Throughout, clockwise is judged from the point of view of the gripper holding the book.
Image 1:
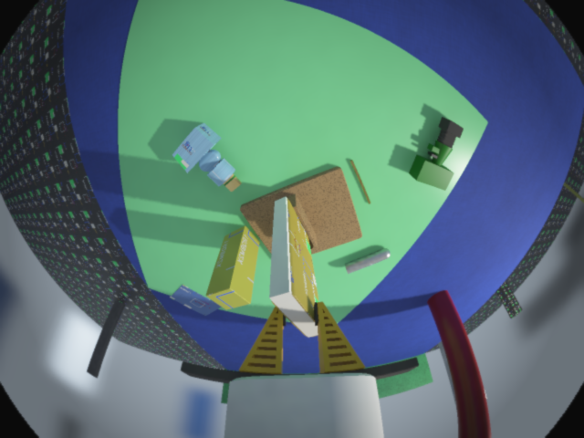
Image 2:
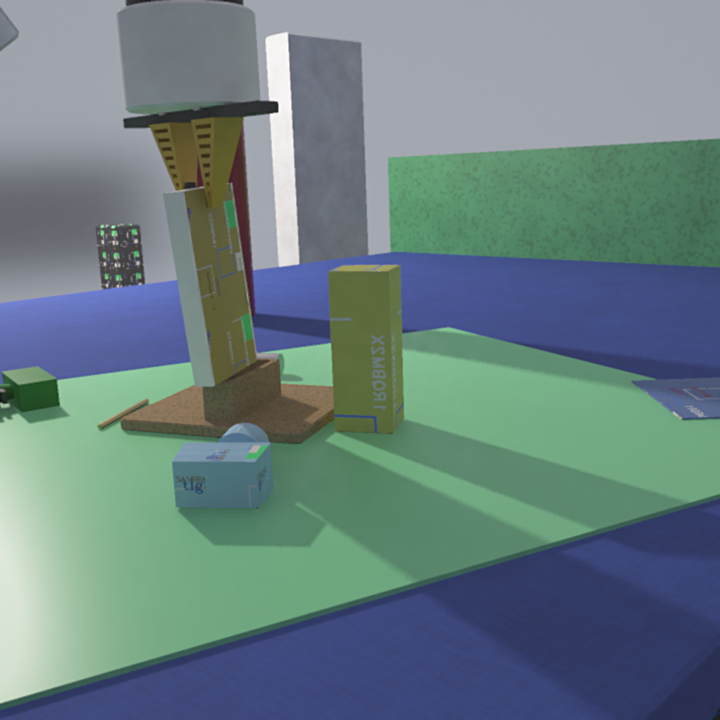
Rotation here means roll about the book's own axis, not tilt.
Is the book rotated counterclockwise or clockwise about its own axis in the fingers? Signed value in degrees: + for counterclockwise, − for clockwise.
25
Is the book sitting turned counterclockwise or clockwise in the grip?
Counterclockwise
